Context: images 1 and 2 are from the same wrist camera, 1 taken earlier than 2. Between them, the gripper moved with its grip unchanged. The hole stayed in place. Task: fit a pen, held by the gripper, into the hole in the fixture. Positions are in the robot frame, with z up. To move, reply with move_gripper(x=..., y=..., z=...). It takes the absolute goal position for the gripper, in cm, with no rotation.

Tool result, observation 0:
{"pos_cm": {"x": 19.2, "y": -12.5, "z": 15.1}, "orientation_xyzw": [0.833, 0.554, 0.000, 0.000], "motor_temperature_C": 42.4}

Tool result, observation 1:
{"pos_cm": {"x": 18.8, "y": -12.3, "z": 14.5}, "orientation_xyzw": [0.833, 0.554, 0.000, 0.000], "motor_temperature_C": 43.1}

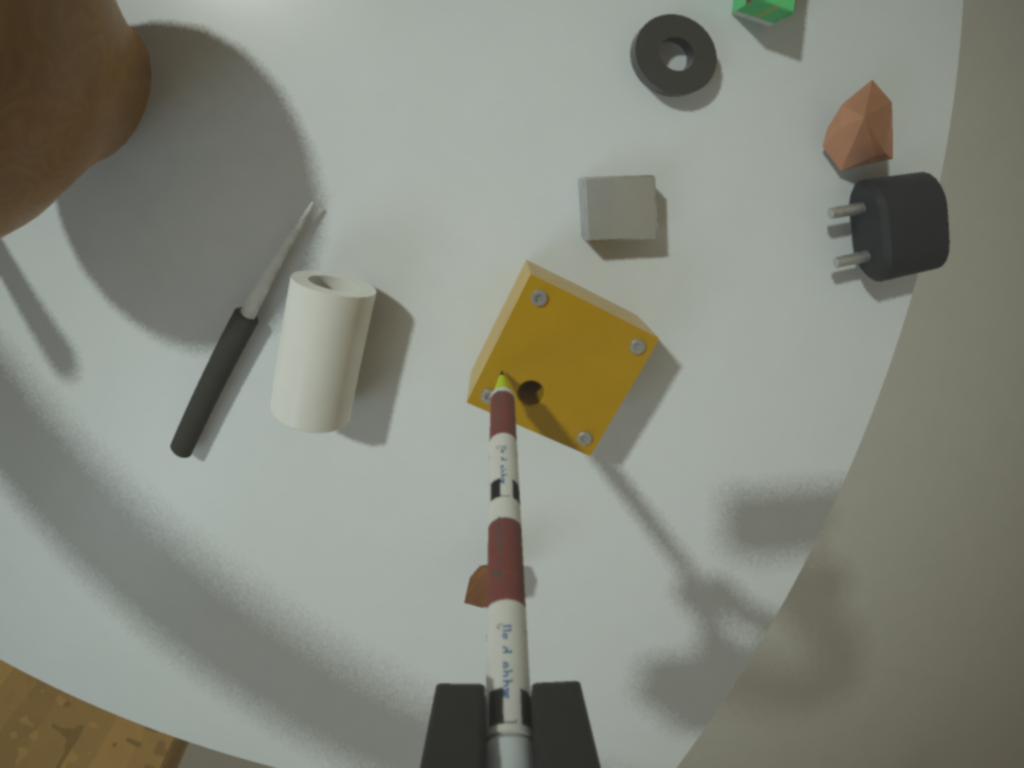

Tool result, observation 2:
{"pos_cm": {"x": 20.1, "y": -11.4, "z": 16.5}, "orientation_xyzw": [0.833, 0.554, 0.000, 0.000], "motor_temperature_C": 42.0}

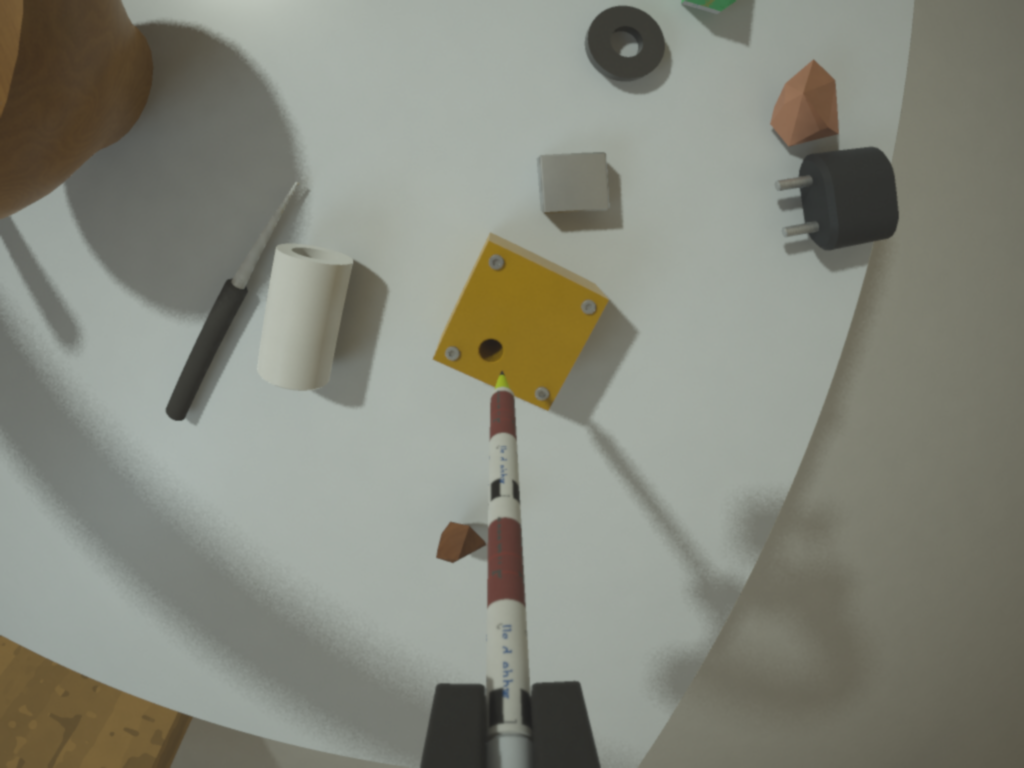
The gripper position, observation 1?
{"x": 18.8, "y": -12.3, "z": 14.5}

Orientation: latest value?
[0.833, 0.554, 0.000, 0.000]

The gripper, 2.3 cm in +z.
move_gripper(x=20.1, y=-11.4, z=18.8)
